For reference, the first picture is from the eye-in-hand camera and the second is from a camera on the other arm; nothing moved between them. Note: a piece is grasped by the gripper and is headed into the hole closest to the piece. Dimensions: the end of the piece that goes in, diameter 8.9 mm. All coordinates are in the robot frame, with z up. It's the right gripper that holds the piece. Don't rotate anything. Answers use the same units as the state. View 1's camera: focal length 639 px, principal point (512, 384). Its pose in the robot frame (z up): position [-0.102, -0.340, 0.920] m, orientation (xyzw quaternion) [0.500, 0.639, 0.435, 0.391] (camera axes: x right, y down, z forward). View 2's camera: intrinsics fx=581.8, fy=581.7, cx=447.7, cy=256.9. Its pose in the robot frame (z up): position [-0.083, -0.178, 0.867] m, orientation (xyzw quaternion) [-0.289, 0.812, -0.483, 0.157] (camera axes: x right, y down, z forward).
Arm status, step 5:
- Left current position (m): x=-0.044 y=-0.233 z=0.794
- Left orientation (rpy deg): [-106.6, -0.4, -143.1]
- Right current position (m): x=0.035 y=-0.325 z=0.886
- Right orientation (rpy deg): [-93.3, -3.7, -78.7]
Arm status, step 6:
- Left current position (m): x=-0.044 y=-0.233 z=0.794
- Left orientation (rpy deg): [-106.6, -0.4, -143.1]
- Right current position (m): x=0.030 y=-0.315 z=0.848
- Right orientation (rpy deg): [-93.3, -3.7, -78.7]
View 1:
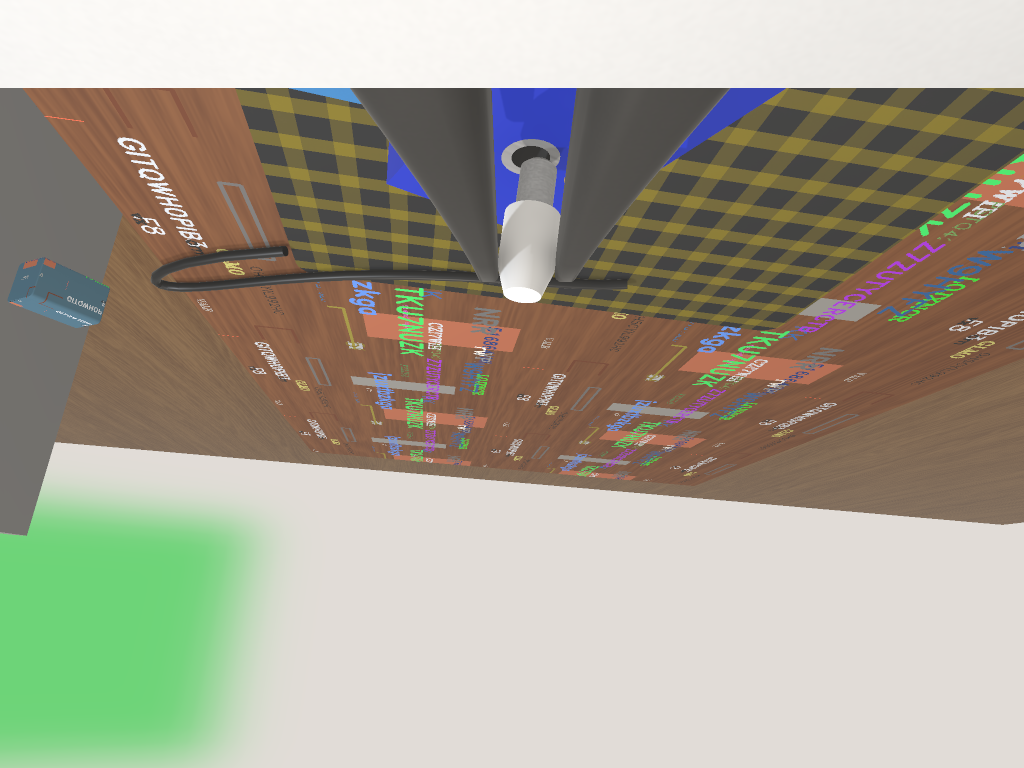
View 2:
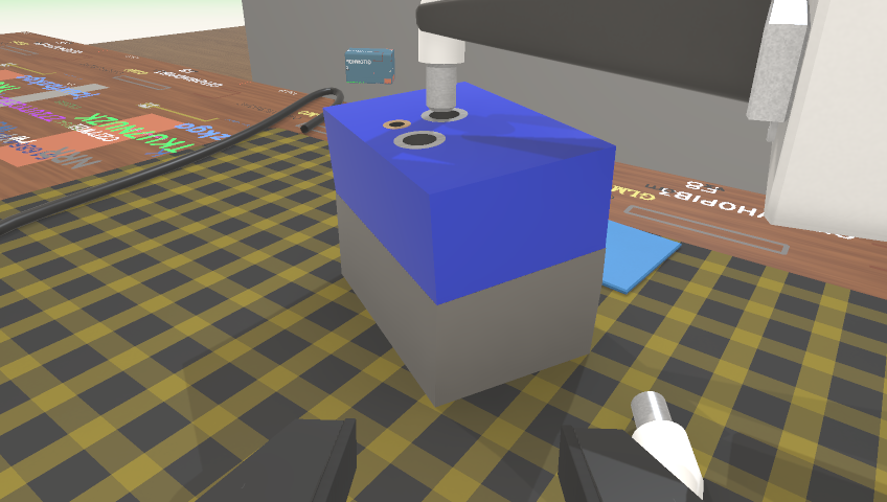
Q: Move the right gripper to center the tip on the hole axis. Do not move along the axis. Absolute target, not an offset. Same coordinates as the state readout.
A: x=0.030 y=-0.317 z=0.848
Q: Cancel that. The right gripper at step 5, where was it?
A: x=0.035 y=-0.325 z=0.886
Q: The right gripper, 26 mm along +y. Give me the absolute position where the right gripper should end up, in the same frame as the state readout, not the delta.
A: x=0.030 y=-0.289 z=0.848
